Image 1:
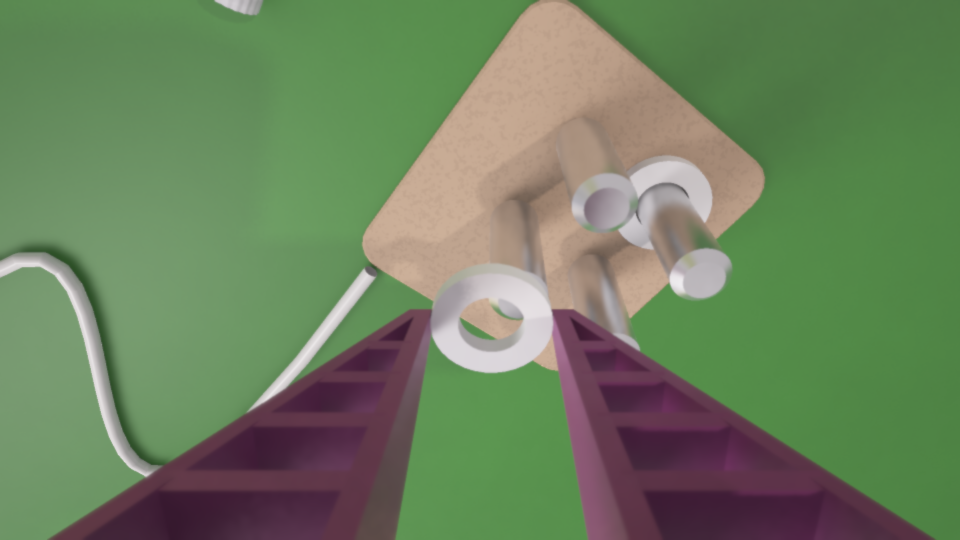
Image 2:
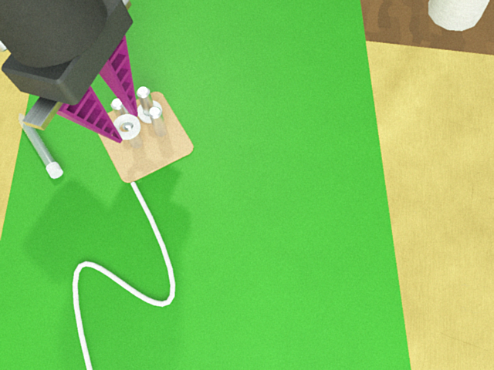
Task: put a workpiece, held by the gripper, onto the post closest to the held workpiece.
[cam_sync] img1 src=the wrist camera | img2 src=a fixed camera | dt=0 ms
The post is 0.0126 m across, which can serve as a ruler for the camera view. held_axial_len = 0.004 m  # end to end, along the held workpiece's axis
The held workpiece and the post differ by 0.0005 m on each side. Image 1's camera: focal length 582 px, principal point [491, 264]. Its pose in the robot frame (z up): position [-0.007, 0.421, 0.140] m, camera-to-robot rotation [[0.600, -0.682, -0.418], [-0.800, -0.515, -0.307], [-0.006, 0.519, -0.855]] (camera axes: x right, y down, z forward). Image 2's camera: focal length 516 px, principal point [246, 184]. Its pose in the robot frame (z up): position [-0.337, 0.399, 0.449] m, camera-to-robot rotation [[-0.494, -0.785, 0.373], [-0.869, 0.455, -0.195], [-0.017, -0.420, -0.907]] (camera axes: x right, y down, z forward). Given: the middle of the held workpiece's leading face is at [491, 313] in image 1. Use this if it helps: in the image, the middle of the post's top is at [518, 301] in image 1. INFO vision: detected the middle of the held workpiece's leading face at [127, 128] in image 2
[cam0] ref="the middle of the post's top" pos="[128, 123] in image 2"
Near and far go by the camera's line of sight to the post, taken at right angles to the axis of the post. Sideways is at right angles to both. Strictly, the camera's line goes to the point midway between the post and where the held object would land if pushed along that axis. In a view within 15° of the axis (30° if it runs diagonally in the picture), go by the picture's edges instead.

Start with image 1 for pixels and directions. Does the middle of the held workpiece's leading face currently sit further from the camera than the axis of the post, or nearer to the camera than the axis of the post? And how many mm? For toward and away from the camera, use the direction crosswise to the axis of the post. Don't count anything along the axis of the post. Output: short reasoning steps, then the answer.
Image 1: leading end at [491, 313], post at [518, 301]
Image 2: leading end at [127, 128], post at [128, 123]
Let g be the gap along the axis, d the offset away from image 1's camera, and s the offset to the right in image 1
s ≈ -5.7 mm
In image 1 it looks 2.2 mm out along the axis: 0.57 g + 0.82 d + 0.03 s = 2.2
In image 2 it looks -3.4 mm out along the axis: 0.56 g - 0.6 d + 0.57 s = -3.4
Solving: g = 1.6 mm, d = 1.8 mm
Answer: 1.8 mm further
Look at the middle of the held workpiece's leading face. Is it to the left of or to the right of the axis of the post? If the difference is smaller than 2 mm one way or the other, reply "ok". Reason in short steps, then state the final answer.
Leading end at [491, 313], post at [518, 301]
Gap along the axis ≈ 1.6 mm
Pushed straight on, it lands at [491, 309]
Its miss has a component of 27.3 px to the left
Scale that way ≈ 4.79 px/mm
Offset = 27.3 / 4.79 = 5.7 mm
Answer: Left
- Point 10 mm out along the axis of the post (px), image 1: [520, 331]
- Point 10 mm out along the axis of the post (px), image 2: [126, 117]
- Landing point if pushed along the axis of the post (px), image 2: [127, 129]
